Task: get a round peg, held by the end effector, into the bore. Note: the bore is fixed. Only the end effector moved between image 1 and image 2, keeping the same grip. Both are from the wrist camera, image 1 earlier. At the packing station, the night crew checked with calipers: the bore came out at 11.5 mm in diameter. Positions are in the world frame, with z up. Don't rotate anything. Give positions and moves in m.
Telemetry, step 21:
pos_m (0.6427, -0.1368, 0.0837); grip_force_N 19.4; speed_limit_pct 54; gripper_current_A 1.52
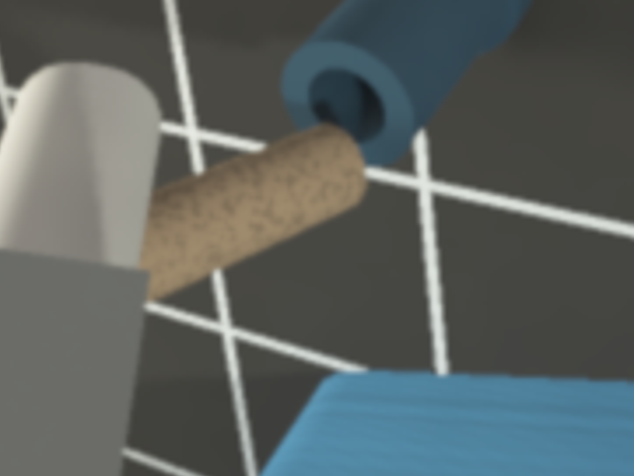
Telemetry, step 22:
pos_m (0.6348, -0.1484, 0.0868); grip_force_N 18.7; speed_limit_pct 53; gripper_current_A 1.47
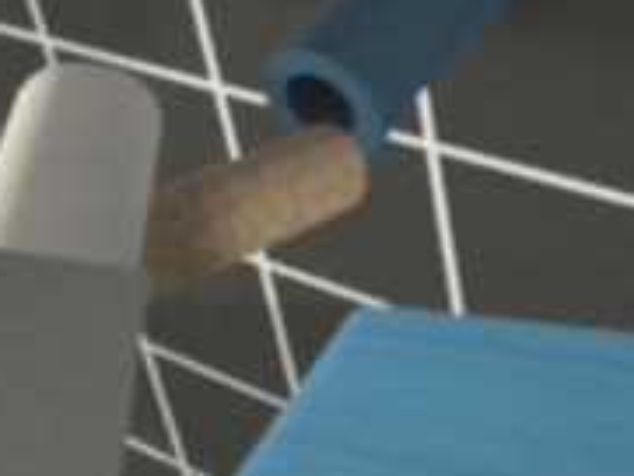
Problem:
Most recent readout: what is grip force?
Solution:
18.7 N
